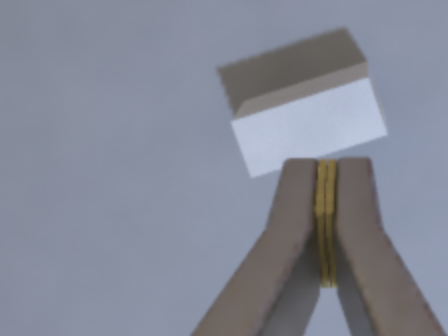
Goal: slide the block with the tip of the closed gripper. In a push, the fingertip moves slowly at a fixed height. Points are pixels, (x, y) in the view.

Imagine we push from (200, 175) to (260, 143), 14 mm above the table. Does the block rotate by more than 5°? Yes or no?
No
